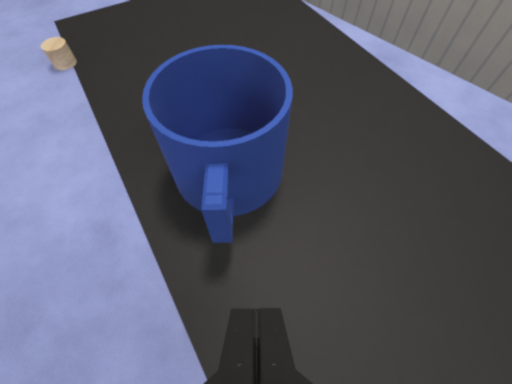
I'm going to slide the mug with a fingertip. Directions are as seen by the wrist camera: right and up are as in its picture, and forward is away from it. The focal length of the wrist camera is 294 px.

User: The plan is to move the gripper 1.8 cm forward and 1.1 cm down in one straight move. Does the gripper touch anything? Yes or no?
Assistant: No
